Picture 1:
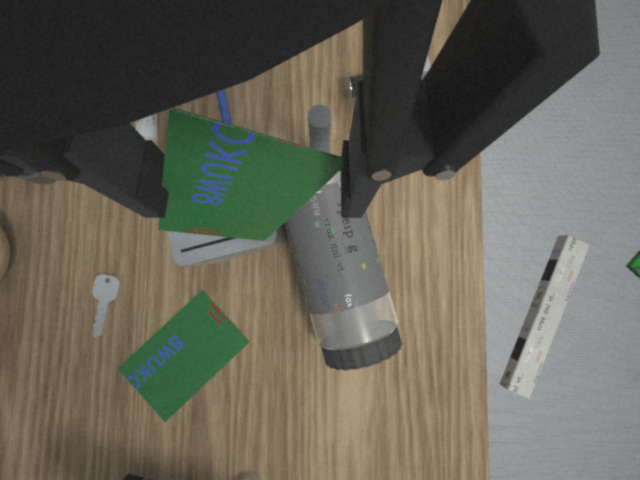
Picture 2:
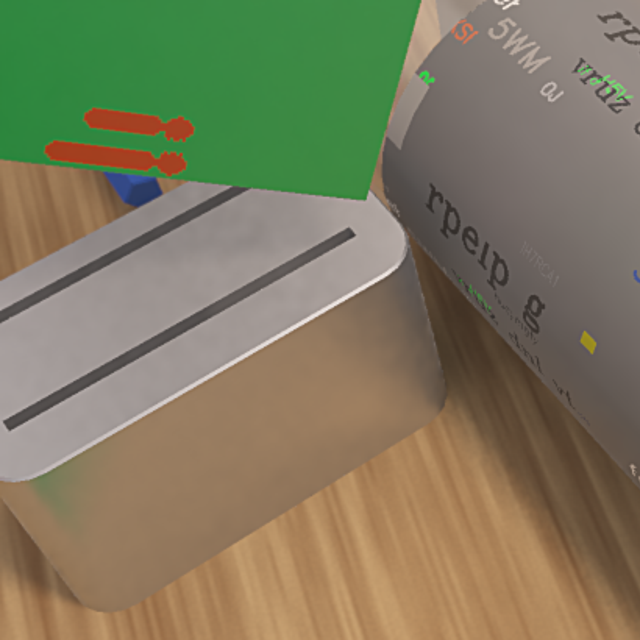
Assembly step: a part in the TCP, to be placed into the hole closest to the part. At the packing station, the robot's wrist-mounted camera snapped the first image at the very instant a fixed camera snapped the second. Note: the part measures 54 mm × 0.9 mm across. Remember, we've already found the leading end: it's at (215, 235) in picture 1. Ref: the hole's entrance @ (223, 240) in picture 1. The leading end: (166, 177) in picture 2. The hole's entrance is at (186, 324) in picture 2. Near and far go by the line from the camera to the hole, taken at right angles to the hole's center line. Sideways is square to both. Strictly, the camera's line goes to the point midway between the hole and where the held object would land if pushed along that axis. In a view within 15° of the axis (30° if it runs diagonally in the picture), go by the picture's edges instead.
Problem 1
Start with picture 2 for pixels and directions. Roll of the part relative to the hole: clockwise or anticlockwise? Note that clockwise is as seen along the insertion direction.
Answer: clockwise

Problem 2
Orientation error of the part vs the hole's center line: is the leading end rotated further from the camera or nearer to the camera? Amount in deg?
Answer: 15° nearer

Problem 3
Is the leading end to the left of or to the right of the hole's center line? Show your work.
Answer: Leading end at (166, 177), hole at (186, 324)
Gap along the axis ≈ 27.8 mm
Pushed straight in, it lands at (223, 307)
Its miss has a component of 40.9 px to the right
Scale that way ≈ 7.22 px/mm
Offset = 40.9 / 7.22 = 5.7 mm
So: right

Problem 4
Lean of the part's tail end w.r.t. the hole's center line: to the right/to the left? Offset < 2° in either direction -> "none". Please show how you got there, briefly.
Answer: Leading end at (166, 177)
20 mm back along its center line: (197, 33)
If it were straight, that would be at (117, 65)
The difference has a component of 87.6 px to the right
At about 8.47 px/mm, that's 87.6 / 8.47 = 10.3 mm
Its tail end leans asin(10.3 / 20) = 31° that way, so its leading end points to the left
So: right
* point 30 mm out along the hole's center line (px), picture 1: (203, 236)
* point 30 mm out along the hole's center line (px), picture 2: (120, 185)
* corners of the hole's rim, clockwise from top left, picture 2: (3, 420), (347, 227), (355, 236), (10, 430)
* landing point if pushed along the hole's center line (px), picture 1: (231, 238)
